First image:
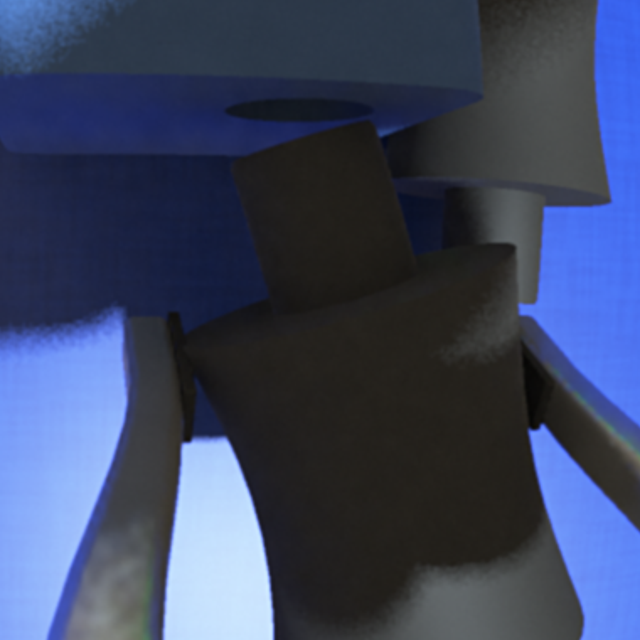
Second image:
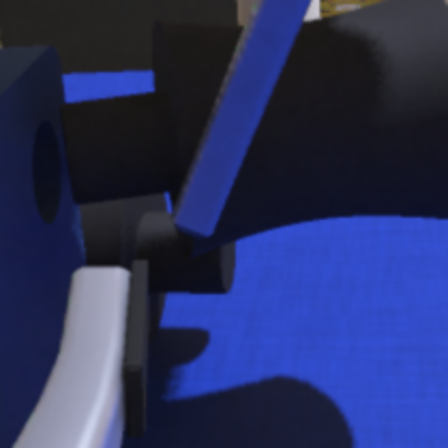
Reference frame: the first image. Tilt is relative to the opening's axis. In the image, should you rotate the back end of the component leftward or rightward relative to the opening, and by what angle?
Leftward, 17°
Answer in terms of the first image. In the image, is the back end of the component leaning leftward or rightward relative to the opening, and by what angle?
Rightward, 17°
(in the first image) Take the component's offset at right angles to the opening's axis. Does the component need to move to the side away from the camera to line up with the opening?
Yes
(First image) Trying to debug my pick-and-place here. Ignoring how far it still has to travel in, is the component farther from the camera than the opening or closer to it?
Closer
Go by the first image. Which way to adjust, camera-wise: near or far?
Far.
